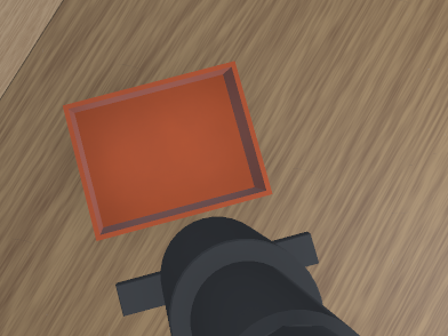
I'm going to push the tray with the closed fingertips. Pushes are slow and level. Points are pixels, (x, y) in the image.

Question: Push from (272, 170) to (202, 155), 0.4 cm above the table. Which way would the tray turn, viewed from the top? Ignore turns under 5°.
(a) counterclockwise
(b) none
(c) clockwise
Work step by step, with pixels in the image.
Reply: In the image, it goes mostly left.
The center of mass is at (164, 149).
The push's line passes through the center of mass.
Pushing left, through the center of mass, slides it with almost no turn.
Answer: b
